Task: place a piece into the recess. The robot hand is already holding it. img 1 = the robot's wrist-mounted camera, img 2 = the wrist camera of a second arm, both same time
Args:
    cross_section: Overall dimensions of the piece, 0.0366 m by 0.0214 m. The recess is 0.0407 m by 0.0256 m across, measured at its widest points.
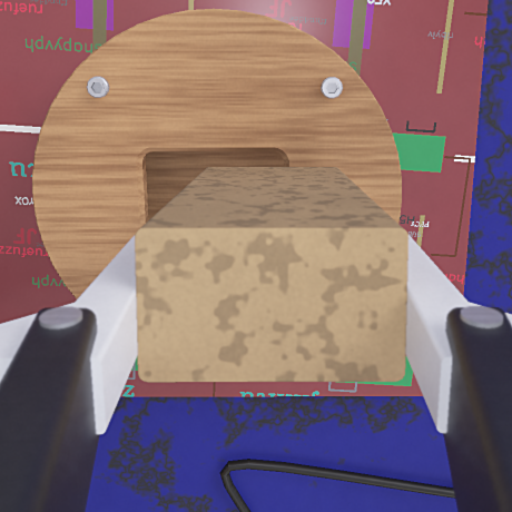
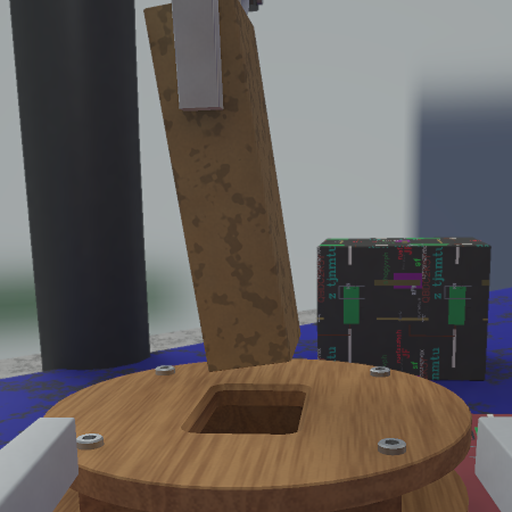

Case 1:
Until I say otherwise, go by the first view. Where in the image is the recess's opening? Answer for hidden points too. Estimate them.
(213, 196)
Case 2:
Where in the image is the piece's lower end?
(272, 205)
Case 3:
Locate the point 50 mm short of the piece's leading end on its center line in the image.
(272, 246)
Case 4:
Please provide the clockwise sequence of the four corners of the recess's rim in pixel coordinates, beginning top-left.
(140, 152), (284, 152), (283, 237), (145, 237)
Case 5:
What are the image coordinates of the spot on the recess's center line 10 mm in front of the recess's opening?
(210, 206)
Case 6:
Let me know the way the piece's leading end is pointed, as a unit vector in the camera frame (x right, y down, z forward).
[-0.01, -0.11, 0.99]
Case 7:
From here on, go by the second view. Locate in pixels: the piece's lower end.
(258, 351)
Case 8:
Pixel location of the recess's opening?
(251, 405)
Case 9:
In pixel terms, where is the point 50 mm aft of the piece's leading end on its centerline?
(227, 166)
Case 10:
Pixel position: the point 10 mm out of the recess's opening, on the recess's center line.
(250, 367)
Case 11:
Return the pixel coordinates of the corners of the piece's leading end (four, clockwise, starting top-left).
(231, 343), (301, 333), (291, 361), (207, 372)
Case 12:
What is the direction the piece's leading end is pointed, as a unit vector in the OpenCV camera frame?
[0.15, 0.97, 0.20]
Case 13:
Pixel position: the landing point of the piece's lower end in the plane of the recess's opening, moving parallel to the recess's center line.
(259, 388)
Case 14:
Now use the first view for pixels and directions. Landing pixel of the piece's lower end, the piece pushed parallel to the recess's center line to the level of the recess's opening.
(272, 195)
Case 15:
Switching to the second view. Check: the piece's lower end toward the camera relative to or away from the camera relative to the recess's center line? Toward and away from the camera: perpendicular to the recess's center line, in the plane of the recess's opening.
away
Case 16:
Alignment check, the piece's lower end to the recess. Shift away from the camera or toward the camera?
toward
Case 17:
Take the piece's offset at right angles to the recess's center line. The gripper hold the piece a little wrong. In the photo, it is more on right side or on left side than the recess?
Right side
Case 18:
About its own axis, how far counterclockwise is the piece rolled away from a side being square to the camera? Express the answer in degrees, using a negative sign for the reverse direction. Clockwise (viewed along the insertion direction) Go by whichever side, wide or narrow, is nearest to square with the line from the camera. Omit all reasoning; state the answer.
-9
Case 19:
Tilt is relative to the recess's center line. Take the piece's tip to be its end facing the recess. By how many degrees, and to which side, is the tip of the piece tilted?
8° to the right
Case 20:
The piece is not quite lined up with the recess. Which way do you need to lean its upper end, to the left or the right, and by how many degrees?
To the right, 8°
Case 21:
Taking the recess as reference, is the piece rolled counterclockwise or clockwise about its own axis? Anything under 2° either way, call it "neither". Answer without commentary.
neither
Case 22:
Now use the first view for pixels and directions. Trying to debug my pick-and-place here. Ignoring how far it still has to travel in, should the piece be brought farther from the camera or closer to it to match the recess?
Farther
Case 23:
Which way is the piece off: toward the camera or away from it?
Toward the camera, 3.1 mm.
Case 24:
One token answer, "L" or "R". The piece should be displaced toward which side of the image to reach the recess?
L
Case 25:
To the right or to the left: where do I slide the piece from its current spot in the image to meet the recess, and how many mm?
To the left, 16.7 mm
